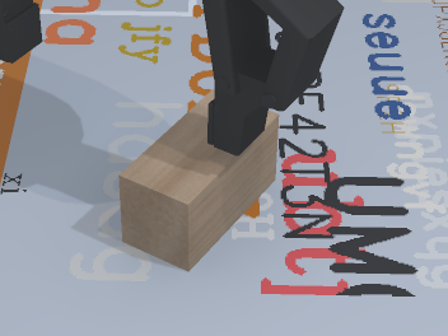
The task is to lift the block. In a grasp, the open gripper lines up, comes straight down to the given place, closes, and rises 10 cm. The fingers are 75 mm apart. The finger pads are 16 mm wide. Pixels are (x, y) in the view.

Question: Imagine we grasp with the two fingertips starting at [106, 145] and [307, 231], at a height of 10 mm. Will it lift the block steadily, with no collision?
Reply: Yes.
